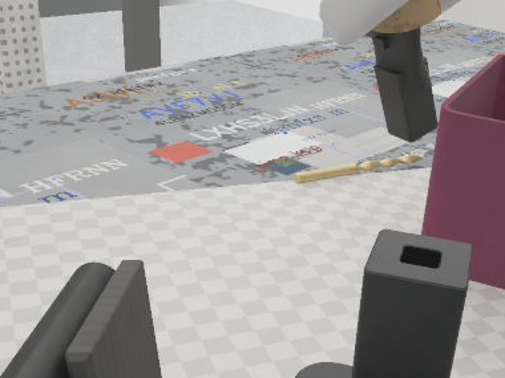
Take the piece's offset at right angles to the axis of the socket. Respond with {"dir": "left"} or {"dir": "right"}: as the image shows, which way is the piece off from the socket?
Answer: {"dir": "left"}
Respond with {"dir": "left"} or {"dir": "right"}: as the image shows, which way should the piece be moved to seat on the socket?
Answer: {"dir": "right"}
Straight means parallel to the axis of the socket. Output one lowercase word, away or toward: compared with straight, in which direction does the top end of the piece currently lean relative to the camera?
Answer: toward
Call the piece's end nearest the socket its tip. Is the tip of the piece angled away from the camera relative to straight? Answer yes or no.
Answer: yes
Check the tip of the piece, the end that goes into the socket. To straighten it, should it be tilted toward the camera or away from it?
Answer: Toward the camera
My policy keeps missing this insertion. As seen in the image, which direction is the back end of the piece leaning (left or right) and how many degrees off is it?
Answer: Left, 16.4 degrees
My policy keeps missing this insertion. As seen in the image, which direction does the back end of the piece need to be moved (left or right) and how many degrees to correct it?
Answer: Right, 16.4 degrees
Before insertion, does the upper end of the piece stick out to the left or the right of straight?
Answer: left
